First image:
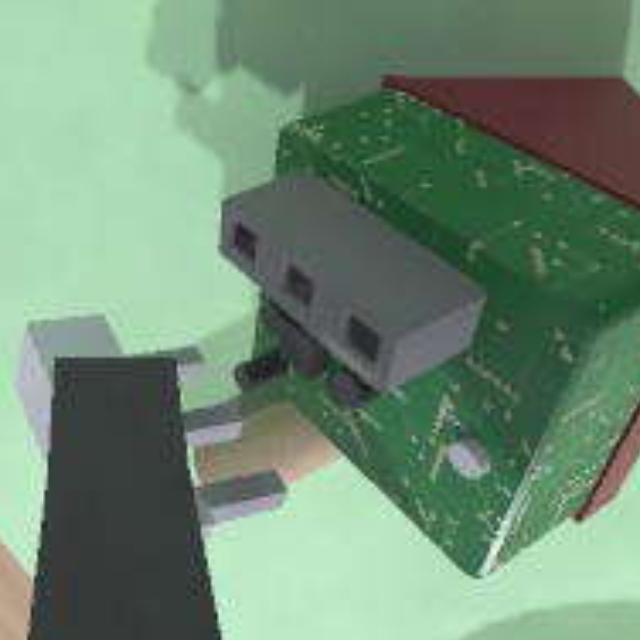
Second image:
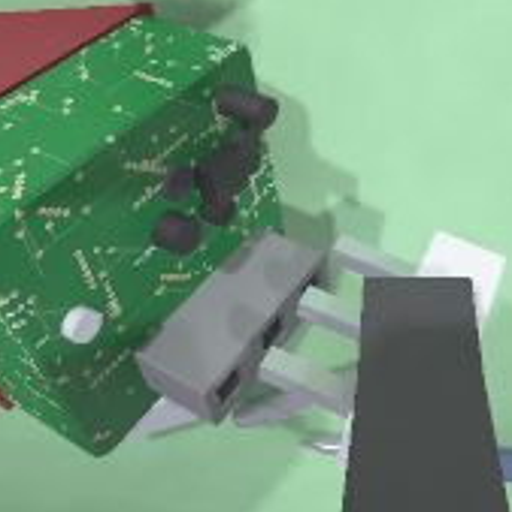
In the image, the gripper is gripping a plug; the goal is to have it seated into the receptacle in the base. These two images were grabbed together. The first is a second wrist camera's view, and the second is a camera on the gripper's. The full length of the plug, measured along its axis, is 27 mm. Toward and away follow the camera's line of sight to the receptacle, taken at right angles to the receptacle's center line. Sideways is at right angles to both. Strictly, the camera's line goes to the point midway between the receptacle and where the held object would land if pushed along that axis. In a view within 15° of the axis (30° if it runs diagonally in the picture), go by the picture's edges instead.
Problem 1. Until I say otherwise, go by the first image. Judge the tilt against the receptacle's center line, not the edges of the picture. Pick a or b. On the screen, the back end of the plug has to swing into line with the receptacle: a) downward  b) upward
a
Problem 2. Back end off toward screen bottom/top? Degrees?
Toward screen top, 13.9°
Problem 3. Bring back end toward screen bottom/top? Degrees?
Toward screen bottom, 13.9°
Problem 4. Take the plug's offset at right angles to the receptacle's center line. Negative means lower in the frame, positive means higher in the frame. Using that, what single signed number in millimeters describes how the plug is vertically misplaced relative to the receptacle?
-12.6 mm
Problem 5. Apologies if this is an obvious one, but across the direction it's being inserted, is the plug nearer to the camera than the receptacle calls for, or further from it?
further
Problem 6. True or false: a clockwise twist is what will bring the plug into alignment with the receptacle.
False
